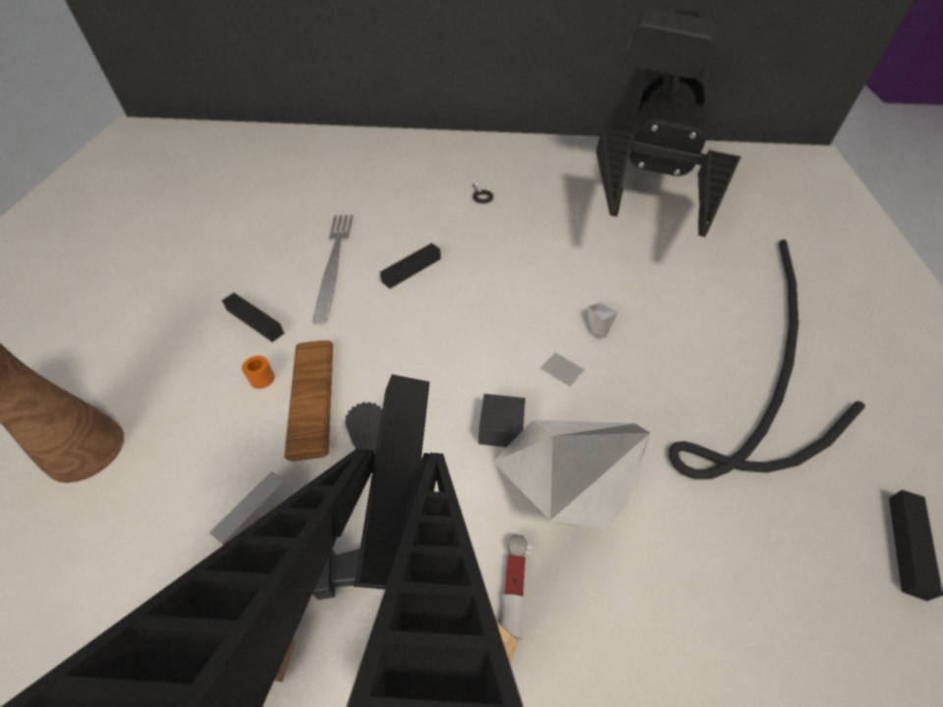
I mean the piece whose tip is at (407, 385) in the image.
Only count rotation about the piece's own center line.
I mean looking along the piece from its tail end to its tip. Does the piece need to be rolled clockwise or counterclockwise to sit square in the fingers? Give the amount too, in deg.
Counterclockwise, 19°
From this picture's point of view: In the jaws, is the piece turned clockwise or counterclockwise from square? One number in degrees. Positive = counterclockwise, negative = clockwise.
-19
